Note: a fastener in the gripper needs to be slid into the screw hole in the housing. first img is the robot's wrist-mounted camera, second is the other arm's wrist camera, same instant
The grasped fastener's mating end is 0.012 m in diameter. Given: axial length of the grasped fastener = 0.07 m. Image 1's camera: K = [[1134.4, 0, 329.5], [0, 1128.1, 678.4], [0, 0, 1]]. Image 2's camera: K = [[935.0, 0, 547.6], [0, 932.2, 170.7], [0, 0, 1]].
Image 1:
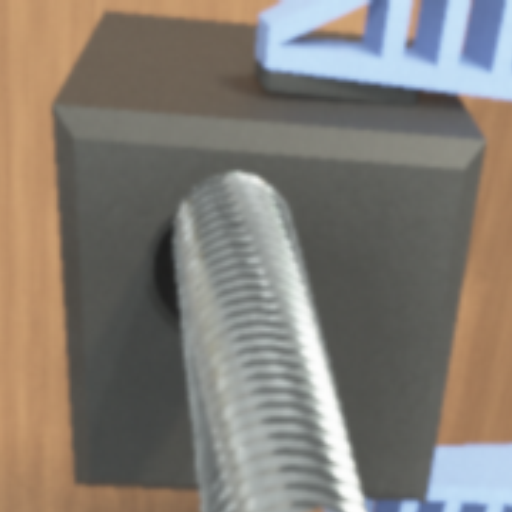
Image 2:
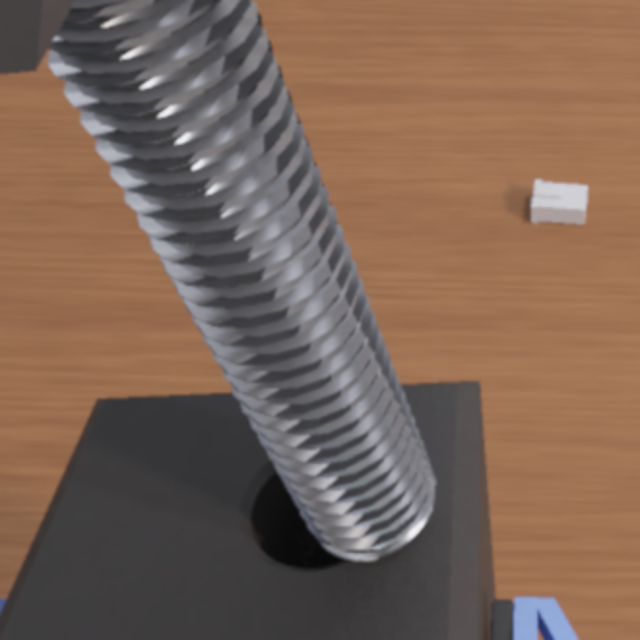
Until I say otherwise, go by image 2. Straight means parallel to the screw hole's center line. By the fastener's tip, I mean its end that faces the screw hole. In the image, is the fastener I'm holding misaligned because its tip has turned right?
Yes
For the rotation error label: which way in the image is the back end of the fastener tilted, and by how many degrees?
Left, 8°
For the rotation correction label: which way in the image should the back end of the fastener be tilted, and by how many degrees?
Right, 8°
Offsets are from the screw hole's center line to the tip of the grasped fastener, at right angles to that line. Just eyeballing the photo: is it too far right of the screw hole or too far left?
It's too far right.
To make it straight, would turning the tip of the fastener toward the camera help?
Yes
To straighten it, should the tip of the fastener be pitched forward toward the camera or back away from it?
The tip should be pitched forward toward the camera.
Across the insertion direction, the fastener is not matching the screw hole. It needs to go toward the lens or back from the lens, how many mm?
Back from the lens, 2.9 mm.
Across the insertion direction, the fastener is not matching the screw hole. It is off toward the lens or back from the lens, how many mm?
Toward the lens, 2.9 mm.
